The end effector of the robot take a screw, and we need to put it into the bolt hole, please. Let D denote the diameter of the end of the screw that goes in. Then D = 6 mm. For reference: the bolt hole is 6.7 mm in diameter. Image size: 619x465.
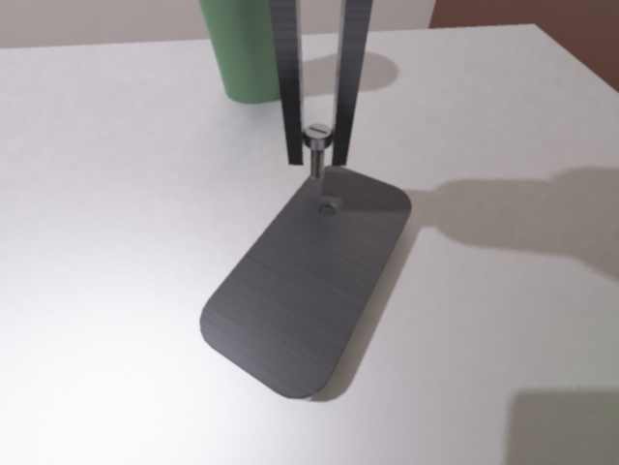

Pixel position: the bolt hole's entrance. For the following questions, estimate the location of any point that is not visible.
(327, 208)

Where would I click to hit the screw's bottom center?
(316, 175)

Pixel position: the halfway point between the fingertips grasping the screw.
(317, 150)

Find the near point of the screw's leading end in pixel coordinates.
(316, 180)

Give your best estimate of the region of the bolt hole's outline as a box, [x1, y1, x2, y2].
[320, 203, 335, 214]

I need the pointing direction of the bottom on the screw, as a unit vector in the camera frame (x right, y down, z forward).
[0.00, 0.62, 0.79]

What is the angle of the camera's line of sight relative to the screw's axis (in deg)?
49°

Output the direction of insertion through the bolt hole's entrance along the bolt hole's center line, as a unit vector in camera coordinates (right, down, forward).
[0.03, 0.57, 0.82]

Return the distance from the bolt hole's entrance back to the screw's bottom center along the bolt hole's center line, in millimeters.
7.4 mm

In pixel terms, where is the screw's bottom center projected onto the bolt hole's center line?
(328, 197)

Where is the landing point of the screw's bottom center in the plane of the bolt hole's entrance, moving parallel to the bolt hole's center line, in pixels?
(317, 187)

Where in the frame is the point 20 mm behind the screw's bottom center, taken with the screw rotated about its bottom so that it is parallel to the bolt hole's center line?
(316, 139)

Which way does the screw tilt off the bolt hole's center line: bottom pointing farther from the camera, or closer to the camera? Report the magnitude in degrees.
closer, 3°

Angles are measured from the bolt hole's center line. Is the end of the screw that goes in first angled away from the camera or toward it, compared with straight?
toward

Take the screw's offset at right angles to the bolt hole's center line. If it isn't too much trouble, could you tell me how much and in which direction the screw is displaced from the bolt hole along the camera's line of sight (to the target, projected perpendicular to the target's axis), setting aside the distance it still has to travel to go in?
13.3 mm away from the camera
